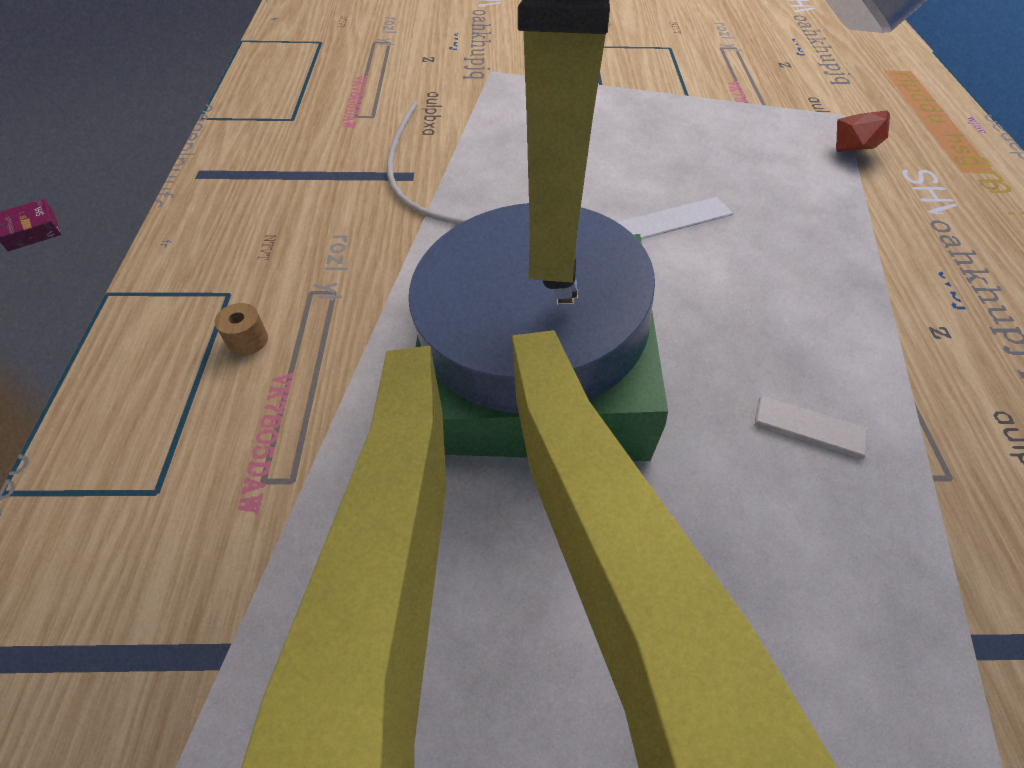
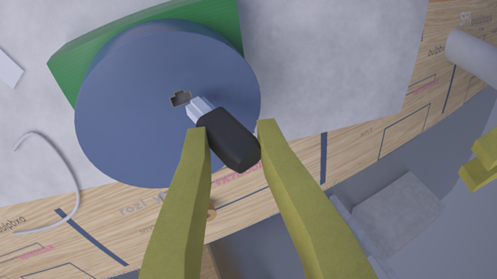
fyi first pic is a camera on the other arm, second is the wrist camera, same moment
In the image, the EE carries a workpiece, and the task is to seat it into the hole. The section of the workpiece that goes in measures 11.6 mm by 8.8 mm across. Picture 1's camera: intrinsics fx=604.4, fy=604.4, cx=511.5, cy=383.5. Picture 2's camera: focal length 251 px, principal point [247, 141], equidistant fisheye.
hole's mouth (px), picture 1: [564, 294]
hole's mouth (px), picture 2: [181, 99]
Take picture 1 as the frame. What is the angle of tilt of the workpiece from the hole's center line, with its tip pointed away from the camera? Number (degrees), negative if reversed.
17
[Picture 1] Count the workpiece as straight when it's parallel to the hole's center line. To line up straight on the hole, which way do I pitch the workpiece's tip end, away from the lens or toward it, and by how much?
Toward the lens, 17°
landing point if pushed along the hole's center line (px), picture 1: [565, 303]
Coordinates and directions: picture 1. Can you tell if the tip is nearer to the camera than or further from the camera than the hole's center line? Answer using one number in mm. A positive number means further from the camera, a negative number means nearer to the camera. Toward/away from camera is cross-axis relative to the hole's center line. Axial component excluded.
-6.0
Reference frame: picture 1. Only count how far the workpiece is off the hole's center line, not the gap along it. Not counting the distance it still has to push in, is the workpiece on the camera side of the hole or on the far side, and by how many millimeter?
On the camera side, 6.0 mm.
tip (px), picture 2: [195, 105]
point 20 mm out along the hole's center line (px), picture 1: [563, 262]
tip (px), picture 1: [564, 287]
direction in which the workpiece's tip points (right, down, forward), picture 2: [-0.64, -0.61, 0.48]
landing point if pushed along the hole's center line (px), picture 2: [191, 95]
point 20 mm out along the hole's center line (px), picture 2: [188, 119]
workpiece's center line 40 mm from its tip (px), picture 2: [241, 151]
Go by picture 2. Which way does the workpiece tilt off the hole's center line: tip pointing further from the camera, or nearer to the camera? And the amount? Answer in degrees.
nearer, 8 deg
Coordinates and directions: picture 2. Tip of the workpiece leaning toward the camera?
Yes
